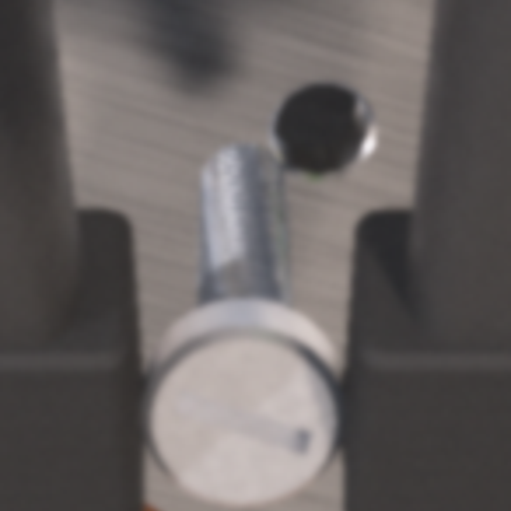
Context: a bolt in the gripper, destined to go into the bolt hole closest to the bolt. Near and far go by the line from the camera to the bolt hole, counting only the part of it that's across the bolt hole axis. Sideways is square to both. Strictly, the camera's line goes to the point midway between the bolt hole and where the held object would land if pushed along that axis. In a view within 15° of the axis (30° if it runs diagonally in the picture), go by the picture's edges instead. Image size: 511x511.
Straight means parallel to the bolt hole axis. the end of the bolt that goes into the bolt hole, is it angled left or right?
right

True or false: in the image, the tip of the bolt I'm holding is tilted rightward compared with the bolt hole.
True

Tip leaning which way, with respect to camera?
Away from the camera.

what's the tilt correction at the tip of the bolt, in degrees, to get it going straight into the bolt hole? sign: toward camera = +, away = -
+3°

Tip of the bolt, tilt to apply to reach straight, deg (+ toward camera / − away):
3°

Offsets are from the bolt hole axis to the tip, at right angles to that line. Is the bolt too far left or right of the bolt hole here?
left

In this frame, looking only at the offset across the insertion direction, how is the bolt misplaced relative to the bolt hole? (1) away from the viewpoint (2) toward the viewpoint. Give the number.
2

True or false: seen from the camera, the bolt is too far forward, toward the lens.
True
